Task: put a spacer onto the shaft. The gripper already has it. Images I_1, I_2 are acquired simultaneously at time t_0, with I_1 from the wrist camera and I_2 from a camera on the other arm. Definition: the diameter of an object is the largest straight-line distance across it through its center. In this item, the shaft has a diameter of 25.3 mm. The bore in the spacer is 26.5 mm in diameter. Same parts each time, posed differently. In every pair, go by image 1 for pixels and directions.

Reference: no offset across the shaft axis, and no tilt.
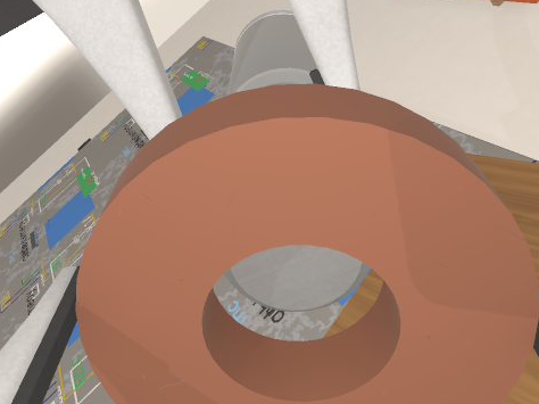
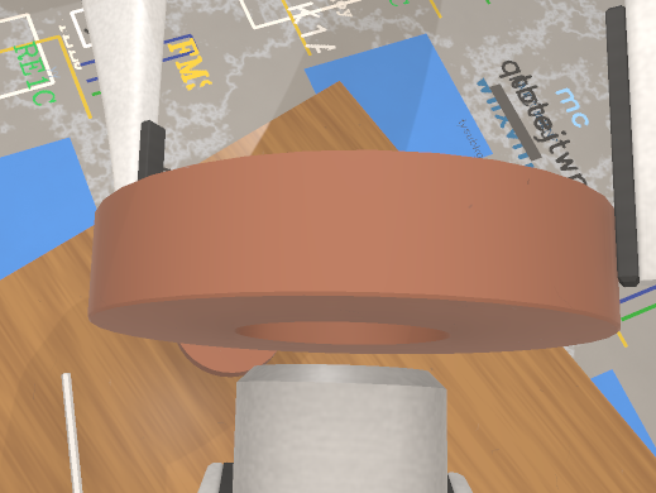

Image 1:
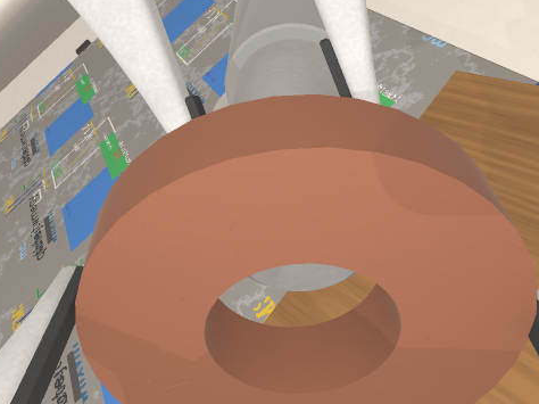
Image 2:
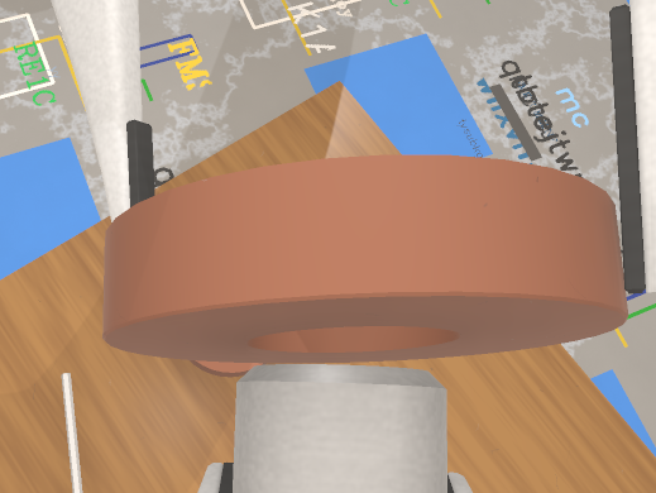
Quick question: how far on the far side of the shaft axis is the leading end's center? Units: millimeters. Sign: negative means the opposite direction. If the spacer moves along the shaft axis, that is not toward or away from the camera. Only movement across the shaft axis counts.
1.8

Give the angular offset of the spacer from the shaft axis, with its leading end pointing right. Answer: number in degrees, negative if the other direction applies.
-4

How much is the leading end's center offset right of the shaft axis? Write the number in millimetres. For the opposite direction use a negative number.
-0.9

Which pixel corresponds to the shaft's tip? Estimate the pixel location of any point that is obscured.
(298, 243)

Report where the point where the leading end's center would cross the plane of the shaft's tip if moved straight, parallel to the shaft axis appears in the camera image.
(293, 251)

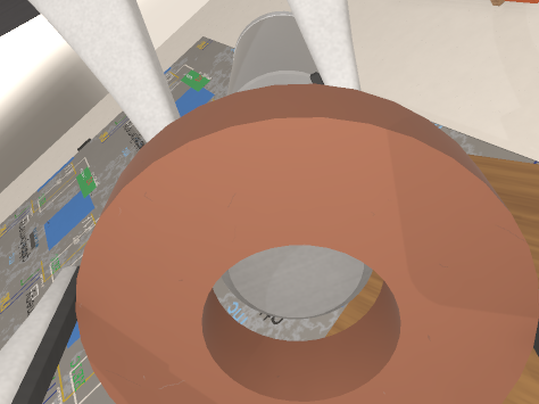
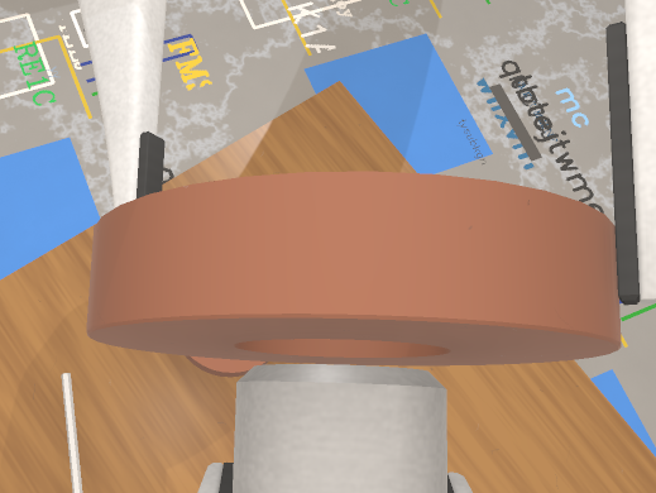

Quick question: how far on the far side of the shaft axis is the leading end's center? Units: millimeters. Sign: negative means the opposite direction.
0.0

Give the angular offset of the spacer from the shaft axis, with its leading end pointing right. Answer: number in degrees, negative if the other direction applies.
0

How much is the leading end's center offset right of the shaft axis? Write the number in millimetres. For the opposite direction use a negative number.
0.0

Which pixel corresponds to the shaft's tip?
(295, 263)

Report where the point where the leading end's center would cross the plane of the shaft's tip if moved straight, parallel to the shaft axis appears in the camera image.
(295, 263)
